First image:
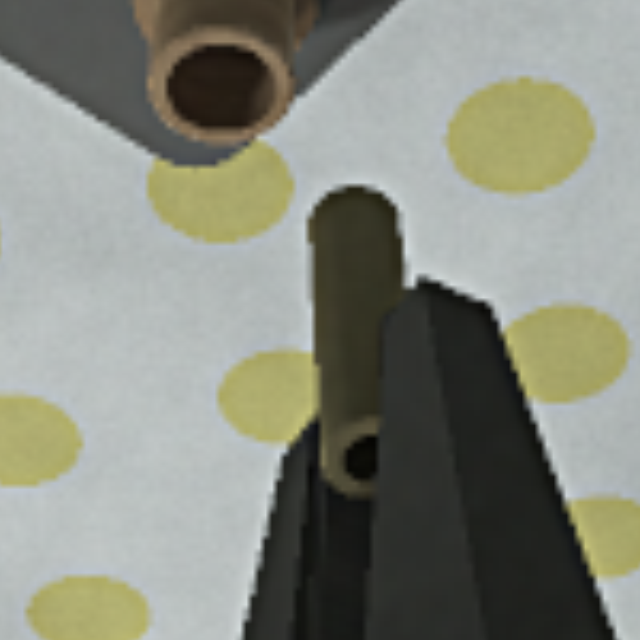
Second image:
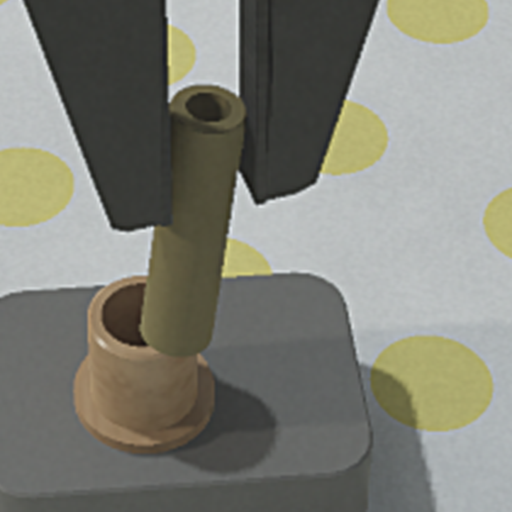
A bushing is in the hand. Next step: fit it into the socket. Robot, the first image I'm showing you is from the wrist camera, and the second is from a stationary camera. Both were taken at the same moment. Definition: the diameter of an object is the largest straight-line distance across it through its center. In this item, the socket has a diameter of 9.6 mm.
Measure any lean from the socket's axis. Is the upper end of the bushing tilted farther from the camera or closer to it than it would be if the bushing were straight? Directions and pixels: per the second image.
farther

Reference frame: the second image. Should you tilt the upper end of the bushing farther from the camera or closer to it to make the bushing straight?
closer

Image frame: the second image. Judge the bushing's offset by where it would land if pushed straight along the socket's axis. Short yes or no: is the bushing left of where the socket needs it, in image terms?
No

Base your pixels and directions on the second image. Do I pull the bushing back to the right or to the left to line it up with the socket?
left

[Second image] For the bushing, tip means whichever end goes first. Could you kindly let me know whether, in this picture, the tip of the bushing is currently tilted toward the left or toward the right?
The tip is tilted toward the left.

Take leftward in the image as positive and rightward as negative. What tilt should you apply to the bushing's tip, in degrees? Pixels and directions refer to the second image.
-6°

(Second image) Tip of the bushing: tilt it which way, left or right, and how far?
6° to the right

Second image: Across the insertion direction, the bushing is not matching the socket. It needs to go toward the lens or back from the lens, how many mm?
Back from the lens, 12.1 mm.

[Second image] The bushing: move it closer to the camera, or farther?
Farther
